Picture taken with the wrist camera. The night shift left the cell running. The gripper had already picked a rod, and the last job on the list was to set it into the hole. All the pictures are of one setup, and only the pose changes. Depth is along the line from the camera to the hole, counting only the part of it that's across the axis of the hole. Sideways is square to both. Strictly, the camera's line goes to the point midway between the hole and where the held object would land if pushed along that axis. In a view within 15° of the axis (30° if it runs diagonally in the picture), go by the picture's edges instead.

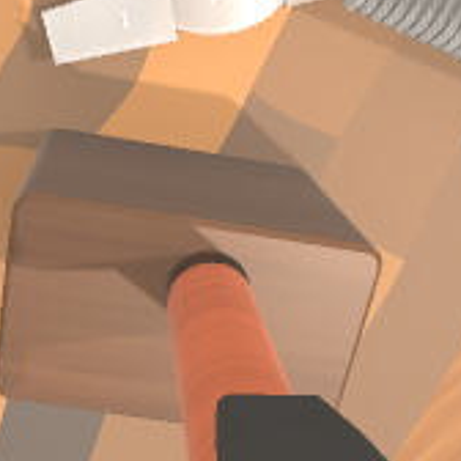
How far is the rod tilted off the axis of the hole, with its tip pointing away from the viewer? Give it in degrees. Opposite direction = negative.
0
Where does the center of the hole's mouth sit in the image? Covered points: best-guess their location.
[207, 291]
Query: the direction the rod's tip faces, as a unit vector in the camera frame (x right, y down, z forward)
[0.00, -0.38, 0.93]

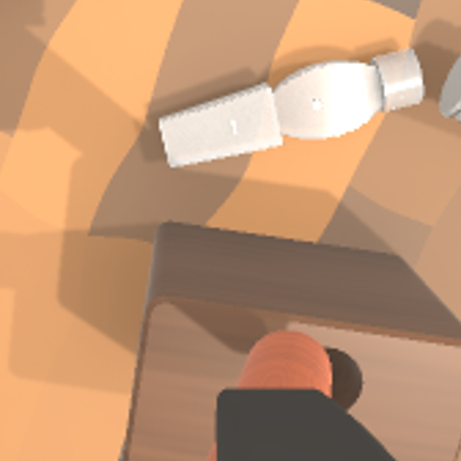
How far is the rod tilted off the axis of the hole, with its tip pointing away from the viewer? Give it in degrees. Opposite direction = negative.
12
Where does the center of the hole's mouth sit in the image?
[322, 383]
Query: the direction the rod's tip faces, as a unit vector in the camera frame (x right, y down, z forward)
[0.25, -0.17, 0.95]

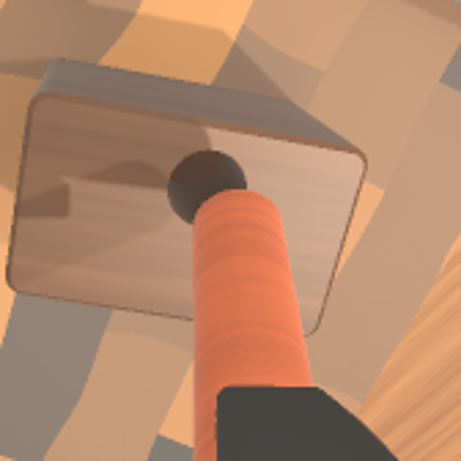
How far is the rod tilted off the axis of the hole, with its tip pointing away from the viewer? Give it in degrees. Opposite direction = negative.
-9
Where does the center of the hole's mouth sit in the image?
[207, 189]
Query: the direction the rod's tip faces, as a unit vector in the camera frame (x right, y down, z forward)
[0.07, -0.58, 0.81]

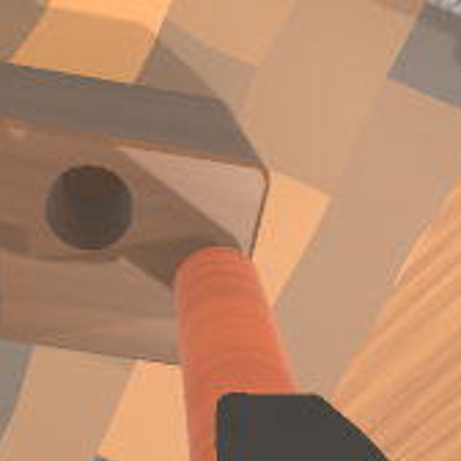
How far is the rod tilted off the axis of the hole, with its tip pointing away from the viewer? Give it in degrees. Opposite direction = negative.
-2
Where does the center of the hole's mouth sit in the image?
[89, 208]
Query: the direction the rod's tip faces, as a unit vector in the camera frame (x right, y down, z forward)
[0.02, -0.42, 0.91]
